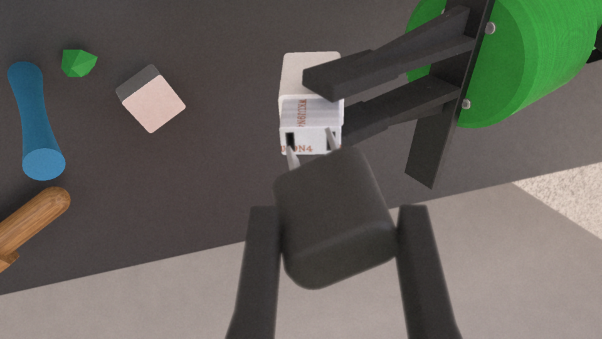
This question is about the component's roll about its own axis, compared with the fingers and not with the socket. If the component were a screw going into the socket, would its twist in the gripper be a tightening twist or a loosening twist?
It would be a loosening twist of 22.5 degrees.

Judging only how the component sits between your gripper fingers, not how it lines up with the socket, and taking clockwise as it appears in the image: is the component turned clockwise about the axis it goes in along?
No

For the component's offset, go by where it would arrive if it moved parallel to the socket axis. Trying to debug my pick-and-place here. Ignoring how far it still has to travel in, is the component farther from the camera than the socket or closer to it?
Closer

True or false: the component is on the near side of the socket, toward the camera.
True

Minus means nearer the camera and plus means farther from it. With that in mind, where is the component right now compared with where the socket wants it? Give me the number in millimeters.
-5 mm

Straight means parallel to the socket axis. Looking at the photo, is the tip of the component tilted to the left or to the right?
To the left.

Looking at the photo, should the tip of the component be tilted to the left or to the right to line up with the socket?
To the right.

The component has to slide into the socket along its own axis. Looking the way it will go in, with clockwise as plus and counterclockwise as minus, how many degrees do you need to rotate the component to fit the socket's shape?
+22.5°

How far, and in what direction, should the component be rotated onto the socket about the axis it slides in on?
22.5 degrees clockwise

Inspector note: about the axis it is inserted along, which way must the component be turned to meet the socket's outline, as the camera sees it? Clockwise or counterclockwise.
clockwise
